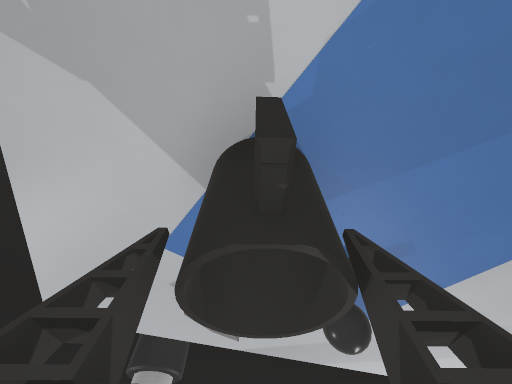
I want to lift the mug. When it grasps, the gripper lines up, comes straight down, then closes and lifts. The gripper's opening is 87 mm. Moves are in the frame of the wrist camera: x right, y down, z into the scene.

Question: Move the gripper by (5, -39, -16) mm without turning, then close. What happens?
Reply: It's held firmly, and lifts cleanly.

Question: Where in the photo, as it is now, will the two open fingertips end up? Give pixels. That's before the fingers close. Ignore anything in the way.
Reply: (164, 145) and (369, 146)

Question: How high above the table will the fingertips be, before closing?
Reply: 45 mm
